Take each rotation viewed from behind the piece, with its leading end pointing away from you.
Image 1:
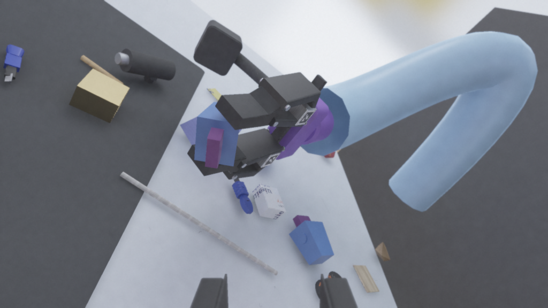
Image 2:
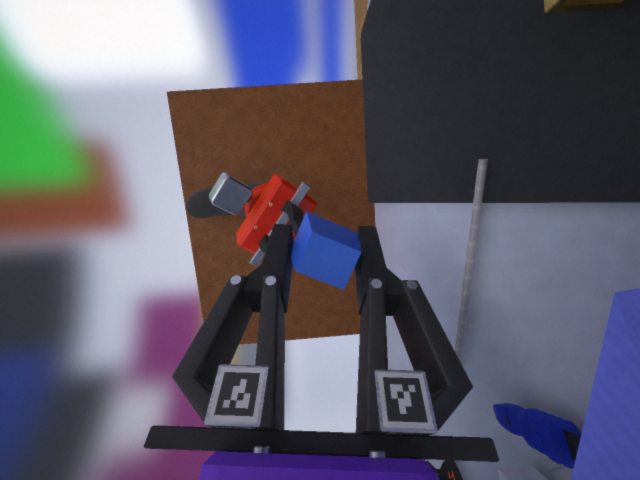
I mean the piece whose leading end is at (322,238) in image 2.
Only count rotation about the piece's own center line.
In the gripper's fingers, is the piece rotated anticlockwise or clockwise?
clockwise
